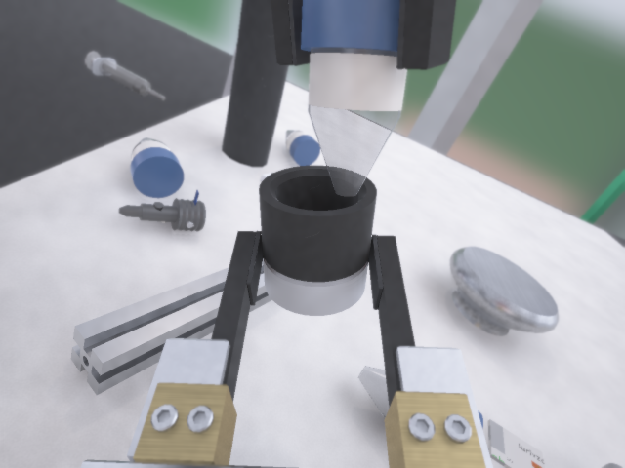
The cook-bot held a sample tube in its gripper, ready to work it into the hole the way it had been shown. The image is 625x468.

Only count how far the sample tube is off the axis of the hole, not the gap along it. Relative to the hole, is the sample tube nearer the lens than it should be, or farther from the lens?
Nearer
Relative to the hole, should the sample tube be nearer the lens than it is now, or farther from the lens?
Farther
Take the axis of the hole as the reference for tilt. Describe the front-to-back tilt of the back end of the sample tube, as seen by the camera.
Leaning away from the camera
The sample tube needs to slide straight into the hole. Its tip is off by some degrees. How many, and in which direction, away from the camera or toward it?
10 degrees, toward the camera.
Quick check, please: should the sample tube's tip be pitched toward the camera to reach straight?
No
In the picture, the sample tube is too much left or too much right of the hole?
Too much right
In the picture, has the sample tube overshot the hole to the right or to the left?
It has overshot to the right.
